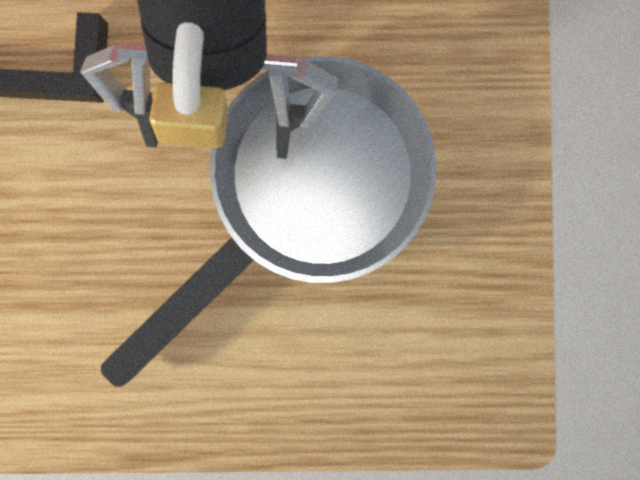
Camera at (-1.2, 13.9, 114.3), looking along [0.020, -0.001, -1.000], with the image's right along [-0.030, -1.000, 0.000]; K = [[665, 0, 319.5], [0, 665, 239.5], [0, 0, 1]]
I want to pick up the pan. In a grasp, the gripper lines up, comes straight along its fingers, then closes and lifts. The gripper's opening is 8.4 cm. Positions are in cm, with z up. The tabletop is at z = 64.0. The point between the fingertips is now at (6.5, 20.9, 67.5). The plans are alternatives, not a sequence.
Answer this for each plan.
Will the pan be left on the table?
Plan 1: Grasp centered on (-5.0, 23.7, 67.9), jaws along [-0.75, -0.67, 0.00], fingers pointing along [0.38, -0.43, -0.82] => Yes
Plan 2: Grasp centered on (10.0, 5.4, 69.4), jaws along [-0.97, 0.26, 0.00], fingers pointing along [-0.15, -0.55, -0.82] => Yes
